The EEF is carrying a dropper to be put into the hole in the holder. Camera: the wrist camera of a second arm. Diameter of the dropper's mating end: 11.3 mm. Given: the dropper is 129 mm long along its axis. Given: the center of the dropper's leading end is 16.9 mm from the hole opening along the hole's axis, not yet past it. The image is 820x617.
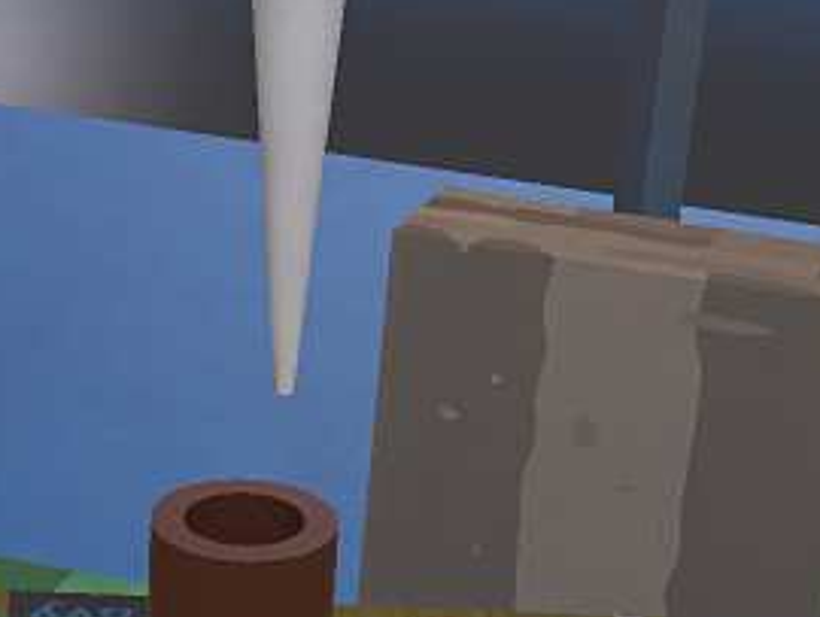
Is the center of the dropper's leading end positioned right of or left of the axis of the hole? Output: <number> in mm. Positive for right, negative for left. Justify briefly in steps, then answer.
Tip at x=284, y=390, hole at x=244, y=519
Gap along the axis ≈ 16.9 mm
Pushed straight in, it lands at x=277, y=523
Its miss has a component of 33.2 px right
Scale that way ≈ 8.51 px/mm
Offset = 33.2 / 8.51 = 3.9 mm
Answer: 3.9

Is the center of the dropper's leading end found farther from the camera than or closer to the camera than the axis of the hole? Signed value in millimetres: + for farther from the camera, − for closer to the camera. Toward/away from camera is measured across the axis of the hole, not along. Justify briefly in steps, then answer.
Tip at x=284, y=390, hole at x=244, y=519
Gap along the axis ≈ 16.9 mm
Pushed straight in, it lands at x=277, y=523
Its miss has a component of 2.8 px closer to the camera
Scale that way ≈ 3.71 px/mm
Offset = 2.8 / 3.71 = 0.8 mm
Answer: -0.8
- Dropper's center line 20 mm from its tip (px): x=290, y=226
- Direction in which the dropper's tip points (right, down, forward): [-0.04, 0.93, 0.36]
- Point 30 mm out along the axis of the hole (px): x=254, y=279
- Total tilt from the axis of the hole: 1 degree
